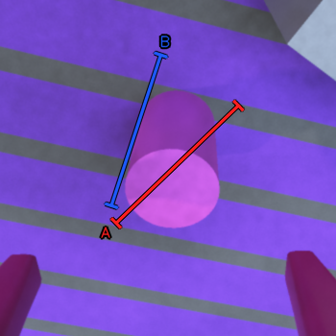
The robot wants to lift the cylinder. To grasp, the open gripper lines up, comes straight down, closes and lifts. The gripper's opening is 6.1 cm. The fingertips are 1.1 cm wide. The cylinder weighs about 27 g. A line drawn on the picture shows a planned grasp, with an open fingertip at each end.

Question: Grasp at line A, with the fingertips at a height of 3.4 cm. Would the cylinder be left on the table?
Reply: No.
